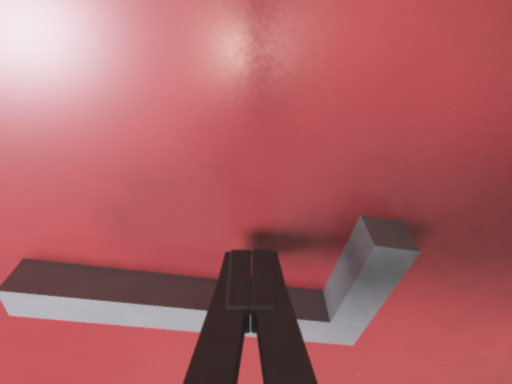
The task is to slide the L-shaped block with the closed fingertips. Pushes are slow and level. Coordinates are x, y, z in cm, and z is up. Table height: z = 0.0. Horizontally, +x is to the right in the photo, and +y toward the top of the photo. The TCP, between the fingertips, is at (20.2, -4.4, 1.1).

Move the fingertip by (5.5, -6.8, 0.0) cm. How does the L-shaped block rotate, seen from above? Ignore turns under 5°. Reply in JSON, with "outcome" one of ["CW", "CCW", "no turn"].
{"outcome": "CW"}
